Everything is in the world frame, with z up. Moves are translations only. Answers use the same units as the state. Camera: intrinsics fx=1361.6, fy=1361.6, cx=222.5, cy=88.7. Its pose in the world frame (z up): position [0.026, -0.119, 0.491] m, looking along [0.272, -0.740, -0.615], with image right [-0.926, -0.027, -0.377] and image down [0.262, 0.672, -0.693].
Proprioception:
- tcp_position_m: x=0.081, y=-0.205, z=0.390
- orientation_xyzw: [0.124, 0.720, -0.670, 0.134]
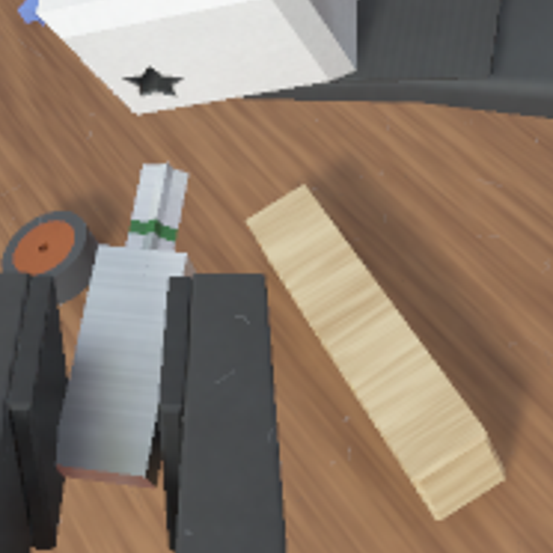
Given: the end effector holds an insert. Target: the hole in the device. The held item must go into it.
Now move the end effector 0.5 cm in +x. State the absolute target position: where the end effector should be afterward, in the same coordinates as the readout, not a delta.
x=0.086, y=-0.205, z=0.390
